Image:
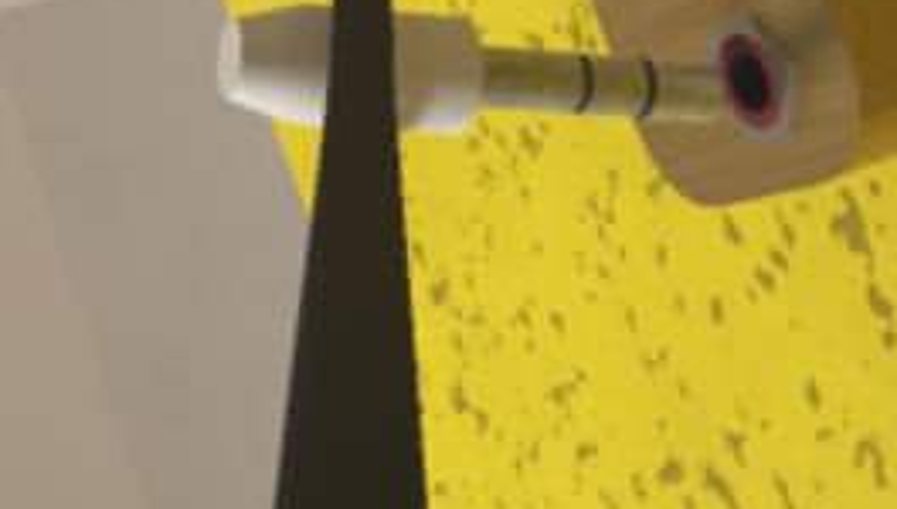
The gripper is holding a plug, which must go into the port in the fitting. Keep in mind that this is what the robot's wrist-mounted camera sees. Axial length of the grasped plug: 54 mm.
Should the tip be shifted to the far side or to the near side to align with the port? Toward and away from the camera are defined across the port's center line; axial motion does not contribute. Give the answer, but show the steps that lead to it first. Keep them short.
Tip at (714,93), port at (749,81)
Gap along the axis ≈ 3.4 mm
Pushed straight in, it lands at (740,84)
Its miss has a component of 9.6 px to the far side
Scale that way ≈ 5.31 px/mm
Offset = 9.6 / 5.31 = 1.8 mm
Final answer: Near side
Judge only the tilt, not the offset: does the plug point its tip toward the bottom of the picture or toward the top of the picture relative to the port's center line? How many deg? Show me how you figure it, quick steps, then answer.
Tip at (714,93)
50 mm back along its center line: (268,60)
If it were straight, that would be at (285,232)
The difference has a component of 168.2 px toward the top of the picture
At about 10.64 px/mm, that's 168.2 / 10.64 = 15.8 mm
Its back end leans asin(15.8 / 50) = 18° that way, so its tip points toward the bottom of the picture
Final answer: 18° down
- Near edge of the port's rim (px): (767,75)
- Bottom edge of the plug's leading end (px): (716,113)
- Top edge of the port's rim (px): (737,49)
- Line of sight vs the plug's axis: 57°
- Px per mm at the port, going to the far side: 5.4
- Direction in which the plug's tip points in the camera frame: [0.93, 0.11, 0.36]
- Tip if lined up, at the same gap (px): (723,89)
